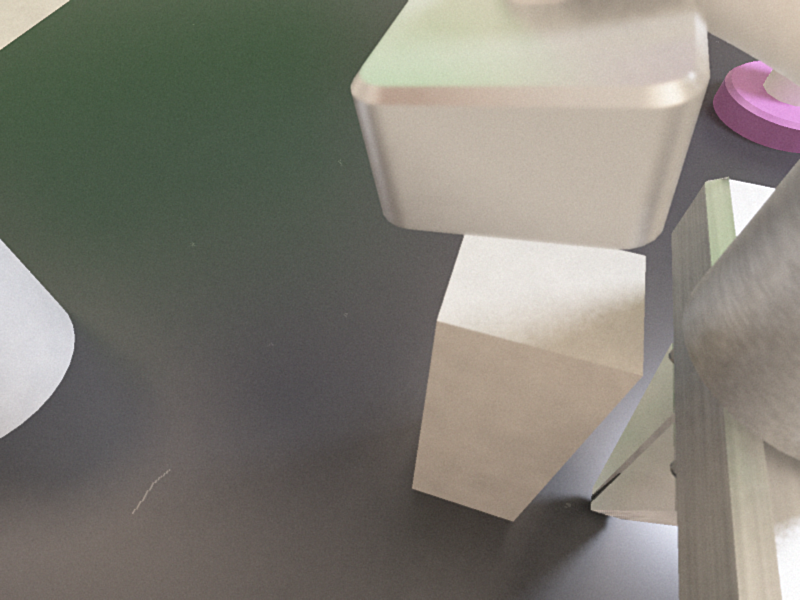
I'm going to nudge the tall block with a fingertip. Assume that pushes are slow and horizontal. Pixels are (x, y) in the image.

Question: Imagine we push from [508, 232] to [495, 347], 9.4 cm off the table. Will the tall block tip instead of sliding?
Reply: Yes
